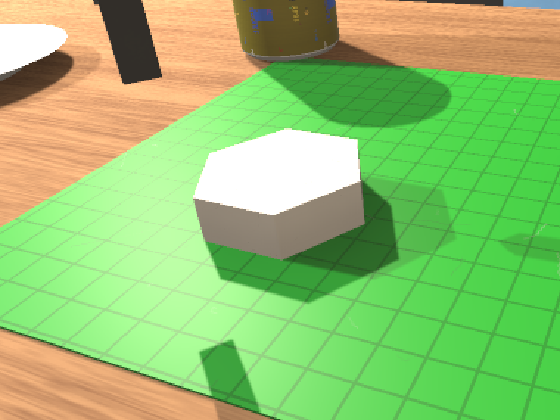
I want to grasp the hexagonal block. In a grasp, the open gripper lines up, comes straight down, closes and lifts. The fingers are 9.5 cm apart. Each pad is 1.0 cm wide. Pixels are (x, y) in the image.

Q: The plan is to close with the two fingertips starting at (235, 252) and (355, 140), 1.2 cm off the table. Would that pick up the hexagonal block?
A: Yes.
